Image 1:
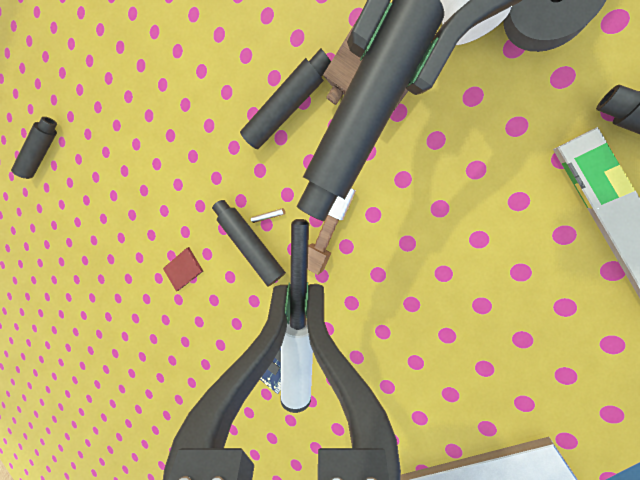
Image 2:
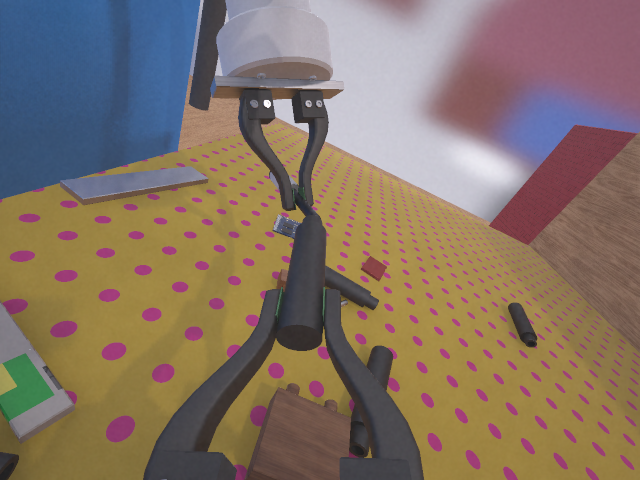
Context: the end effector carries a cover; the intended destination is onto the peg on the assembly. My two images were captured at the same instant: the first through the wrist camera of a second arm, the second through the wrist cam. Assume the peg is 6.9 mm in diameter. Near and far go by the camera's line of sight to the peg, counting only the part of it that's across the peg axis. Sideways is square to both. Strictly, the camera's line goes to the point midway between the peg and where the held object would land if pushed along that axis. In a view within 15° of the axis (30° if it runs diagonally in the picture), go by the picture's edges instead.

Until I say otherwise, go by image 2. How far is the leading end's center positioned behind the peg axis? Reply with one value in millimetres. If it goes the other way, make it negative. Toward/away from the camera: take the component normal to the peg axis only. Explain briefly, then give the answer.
Image 2: leading end at [312, 223], peg at [316, 220]
Image 1: leading end at [310, 214], peg at [300, 220]
Let g be the gap along the axis, d the offset away from image 2's camera, and s the offset to the right in image 2
s ≈ -2.7 mm
In image 2 it looks -0.6 mm out along the axis: 0.59 g + 0.81 d + 0.01 s = -0.6
In image 1 it looks 2.4 mm out along the axis: 0.97 g + 0.2 d - 0.12 s = 2.4
Solving: g = 2.7 mm, d = -2.7 mm
Final answer: -2.7
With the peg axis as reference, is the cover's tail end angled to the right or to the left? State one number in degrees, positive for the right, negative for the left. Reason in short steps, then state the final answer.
Leading end at [312, 223]
50 mm back along its center line: [305, 285]
If it were straight, that would be at [352, 272]
The difference has a component of 44.2 px to the left
At about 2.16 px/mm, that's 44.2 / 2.16 = 20.5 mm
Its tail end leans asin(20.5 / 50) = 24° that way, so its leading end points to the right
Final answer: -24
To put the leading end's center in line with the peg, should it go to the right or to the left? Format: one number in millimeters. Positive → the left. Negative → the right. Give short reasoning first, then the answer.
Leading end at [312, 223], peg at [316, 220]
Gap along the axis ≈ 2.7 mm
Pushed straight on, it lands at [310, 221]
Its miss has a component of 4.5 px to the left
Scale that way ≈ 1.63 px/mm
Offset = 4.5 / 1.63 = 2.8 mm
Final answer: -2.8
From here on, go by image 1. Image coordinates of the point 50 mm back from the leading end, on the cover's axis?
[377, 87]
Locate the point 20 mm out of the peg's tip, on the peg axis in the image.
[301, 166]
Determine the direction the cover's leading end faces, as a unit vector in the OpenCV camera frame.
[-0.47, 0.87, 0.17]
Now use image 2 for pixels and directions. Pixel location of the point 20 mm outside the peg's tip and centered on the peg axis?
[330, 236]
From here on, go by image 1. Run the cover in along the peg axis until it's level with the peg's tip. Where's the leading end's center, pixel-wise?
[310, 221]
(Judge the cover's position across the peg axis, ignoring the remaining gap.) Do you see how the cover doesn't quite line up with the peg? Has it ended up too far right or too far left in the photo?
It's ended up too far right.
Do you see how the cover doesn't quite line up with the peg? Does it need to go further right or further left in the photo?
It needs to go further left.
